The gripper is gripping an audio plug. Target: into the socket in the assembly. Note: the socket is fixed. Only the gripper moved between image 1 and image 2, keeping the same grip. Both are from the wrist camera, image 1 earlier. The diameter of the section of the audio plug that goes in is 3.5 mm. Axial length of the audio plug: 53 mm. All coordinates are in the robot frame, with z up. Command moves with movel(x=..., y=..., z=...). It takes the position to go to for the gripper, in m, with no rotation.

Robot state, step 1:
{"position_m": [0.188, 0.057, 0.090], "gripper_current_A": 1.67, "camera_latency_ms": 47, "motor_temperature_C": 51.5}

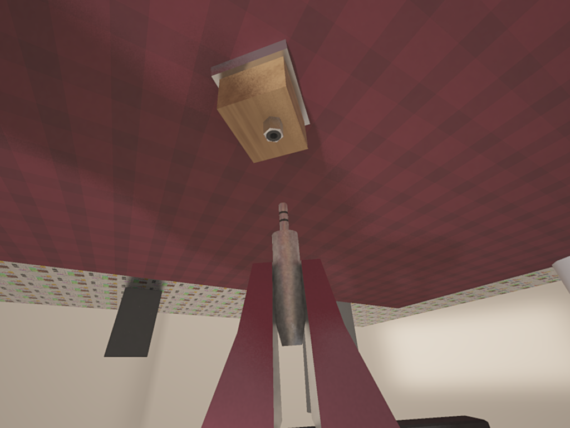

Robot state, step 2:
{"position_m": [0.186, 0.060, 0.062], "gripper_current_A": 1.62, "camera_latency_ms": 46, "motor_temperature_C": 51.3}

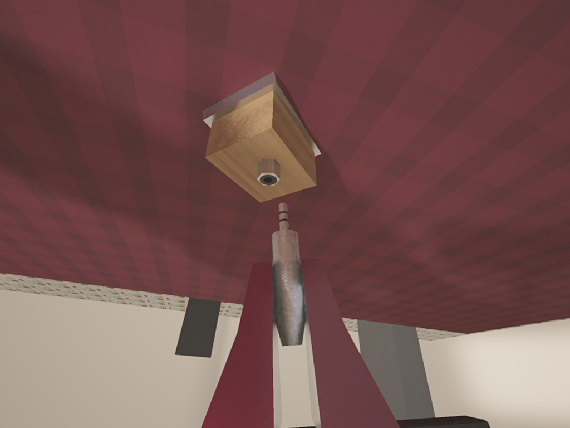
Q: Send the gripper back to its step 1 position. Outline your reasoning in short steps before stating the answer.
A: Now at [0.186, 0.060, 0.062]
Move by [0.002, -0.003, 0.028]
x: 0.186 + 0.002 = 0.188
y: 0.060 - 0.003 = 0.057
z: 0.062 + 0.028 = 0.090
Answer: movel(x=0.188, y=0.057, z=0.090)
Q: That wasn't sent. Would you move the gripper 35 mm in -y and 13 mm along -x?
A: movel(x=0.173, y=0.025, z=0.062)
